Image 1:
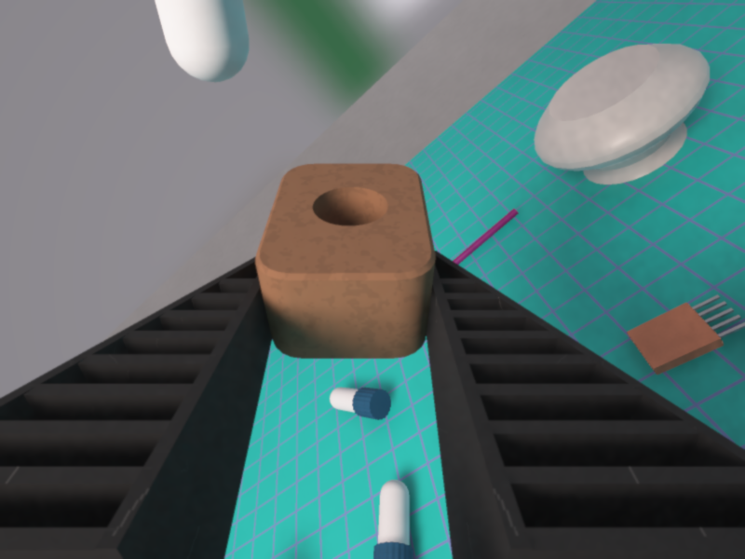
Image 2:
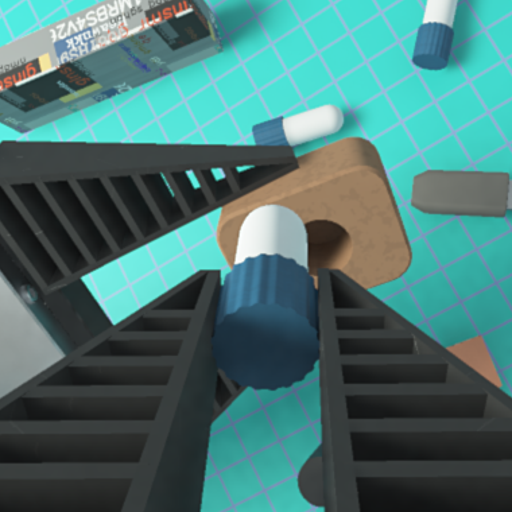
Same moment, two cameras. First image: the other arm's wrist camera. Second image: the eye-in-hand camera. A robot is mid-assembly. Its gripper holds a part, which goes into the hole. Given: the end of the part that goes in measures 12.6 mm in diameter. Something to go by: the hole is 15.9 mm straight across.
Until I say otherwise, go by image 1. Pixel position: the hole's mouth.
[350, 205]
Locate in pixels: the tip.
[217, 80]
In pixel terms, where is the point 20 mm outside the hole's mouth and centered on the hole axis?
[346, 108]
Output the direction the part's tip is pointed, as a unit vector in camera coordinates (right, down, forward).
[0.00, 0.77, 0.64]
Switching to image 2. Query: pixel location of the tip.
[274, 224]
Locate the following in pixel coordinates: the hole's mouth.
[320, 248]
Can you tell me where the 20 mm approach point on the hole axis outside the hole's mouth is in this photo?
[323, 291]
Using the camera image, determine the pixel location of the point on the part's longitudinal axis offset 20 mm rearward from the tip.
[270, 275]
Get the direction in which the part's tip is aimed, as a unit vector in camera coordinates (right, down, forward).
[0.00, -0.55, 0.83]
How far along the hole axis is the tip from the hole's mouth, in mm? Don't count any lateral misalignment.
25.4 mm
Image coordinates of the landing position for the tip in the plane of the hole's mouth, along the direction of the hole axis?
[277, 175]
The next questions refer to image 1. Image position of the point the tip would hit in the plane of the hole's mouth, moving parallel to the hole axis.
[245, 211]
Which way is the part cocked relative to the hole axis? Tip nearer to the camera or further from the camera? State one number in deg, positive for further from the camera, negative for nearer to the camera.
0.0
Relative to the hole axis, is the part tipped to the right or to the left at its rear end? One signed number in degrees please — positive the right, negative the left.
0.0
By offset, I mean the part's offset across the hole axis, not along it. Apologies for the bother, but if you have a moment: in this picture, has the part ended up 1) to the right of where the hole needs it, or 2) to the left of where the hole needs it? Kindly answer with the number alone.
2
